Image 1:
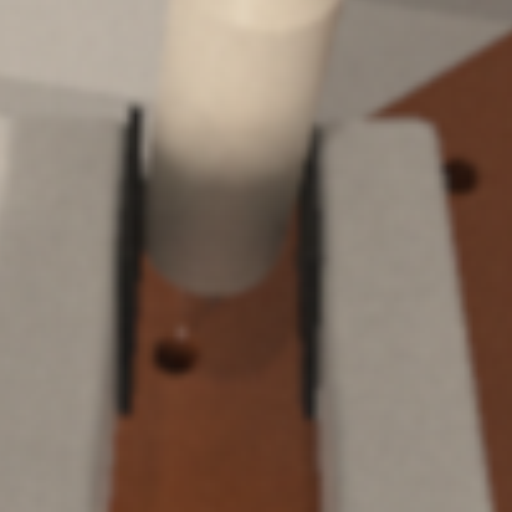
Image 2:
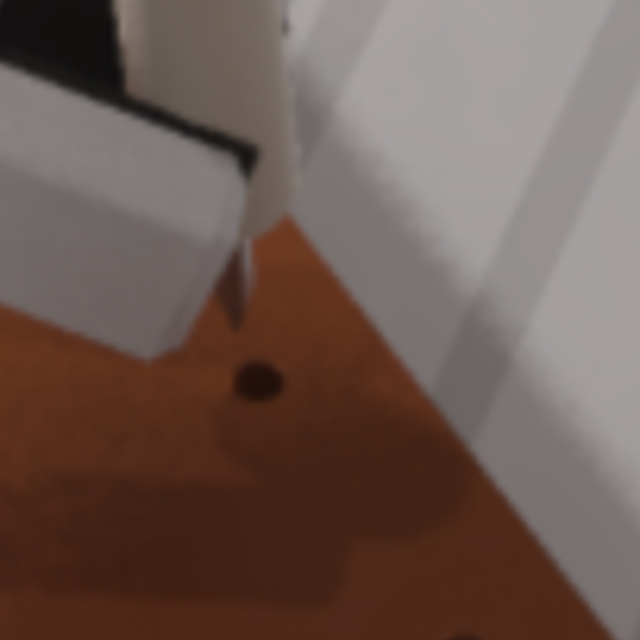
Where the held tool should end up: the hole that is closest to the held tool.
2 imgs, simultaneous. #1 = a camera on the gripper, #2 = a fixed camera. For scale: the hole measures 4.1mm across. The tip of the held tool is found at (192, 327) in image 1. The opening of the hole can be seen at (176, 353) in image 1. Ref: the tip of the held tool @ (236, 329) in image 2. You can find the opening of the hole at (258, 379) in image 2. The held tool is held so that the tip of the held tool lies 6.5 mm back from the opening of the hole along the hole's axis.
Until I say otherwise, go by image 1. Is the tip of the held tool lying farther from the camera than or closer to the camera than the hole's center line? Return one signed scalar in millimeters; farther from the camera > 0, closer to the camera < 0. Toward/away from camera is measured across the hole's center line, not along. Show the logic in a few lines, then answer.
Image 1: leading end at (192, 327), hole at (176, 353)
Image 2: leading end at (236, 329), hole at (258, 379)
Let g be the gap along the axis, d the offset away from image 1's camera, and s the offset to the right in image 1
s ≈ 1.5 mm
In image 1 it looks 2.1 mm out along the axis: 0.49 g + 0.87 d - 0.01 s = 2.1
In image 2 it looks 3.8 mm out along the axis: 0.72 g - 0.11 d - 0.69 s = 3.8
Solving: g = 6.5 mm, d = -1.2 mm
Answer: -1.2

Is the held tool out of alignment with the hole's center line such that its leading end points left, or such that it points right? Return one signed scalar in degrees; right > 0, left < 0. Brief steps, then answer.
Leading end at (192, 327)
30 mm back along its center line: (230, 132)
If it were straight, that would be at (192, 123)
The difference has a component of 37.7 px right
At about 13.32 px/mm, that's 37.7 / 13.32 = 2.8 mm
Its tail end leans asin(2.8 / 30) = 5° that way, so its leading end points left
Answer: -5

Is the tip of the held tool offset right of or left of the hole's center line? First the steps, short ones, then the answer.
Leading end at (192, 327), hole at (176, 353)
Gap along the axis ≈ 6.5 mm
Pushed straight in, it lands at (193, 365)
Its miss has a component of 16.9 px right
Scale that way ≈ 11.4 px/mm
Offset = 16.9 / 11.4 = 1.5 mm
Answer: Right

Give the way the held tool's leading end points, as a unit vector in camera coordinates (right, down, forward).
[-0.12, 0.64, 0.76]

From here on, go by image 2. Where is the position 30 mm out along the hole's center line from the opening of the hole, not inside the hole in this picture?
(241, 80)

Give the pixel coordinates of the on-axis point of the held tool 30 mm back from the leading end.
(204, 53)

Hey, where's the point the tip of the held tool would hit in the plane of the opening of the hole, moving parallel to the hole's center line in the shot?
(240, 392)
